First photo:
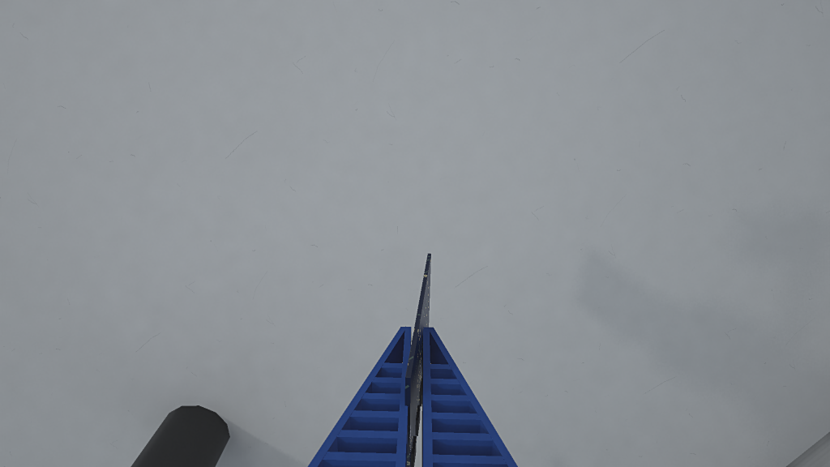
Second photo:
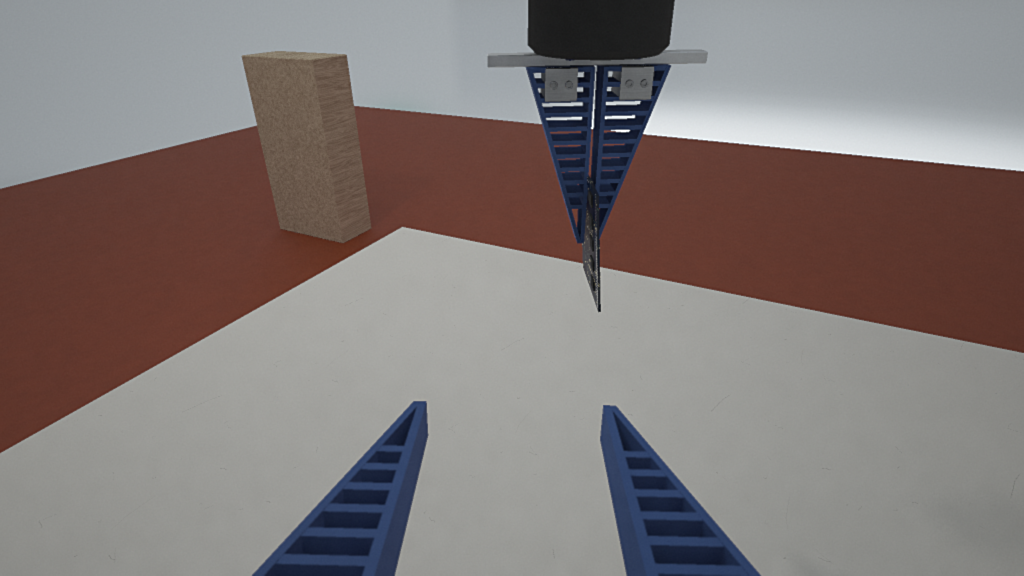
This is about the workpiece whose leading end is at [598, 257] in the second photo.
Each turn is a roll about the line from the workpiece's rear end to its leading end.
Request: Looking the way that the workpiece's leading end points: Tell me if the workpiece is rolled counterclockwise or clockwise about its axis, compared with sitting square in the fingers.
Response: clockwise
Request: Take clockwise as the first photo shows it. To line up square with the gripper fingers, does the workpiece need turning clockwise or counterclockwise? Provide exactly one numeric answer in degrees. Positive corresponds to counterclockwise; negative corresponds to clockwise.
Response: +5
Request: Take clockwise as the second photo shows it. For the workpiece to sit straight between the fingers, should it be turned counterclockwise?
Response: no
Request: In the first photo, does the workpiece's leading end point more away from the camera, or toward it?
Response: away
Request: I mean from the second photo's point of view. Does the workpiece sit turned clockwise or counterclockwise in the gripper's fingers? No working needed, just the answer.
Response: counterclockwise
